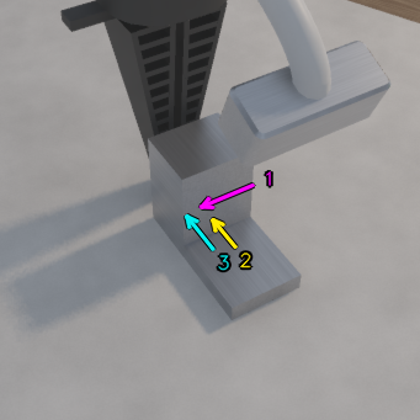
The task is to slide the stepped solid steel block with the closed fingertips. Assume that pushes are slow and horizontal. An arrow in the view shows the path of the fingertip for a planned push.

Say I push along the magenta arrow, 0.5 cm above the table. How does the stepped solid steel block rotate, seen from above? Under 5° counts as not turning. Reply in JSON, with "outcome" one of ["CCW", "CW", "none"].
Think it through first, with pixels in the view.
The push goes from [252, 185] to [201, 206].
In the view, it goes mostly left.
The center of mass is at [208, 201]. Projected to the push's height, it's at [208, 225].
The push's line passes above the center of mass.
Pushing left, above the center of mass, turns it counterclockwise.
Answer: {"outcome": "CCW"}
